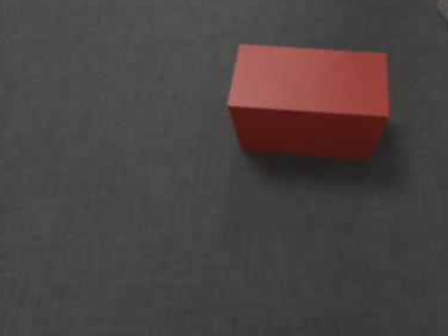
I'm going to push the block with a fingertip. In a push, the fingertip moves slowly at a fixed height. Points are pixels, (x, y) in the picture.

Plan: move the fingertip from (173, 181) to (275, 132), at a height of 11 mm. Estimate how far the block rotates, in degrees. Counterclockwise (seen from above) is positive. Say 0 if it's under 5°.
-15
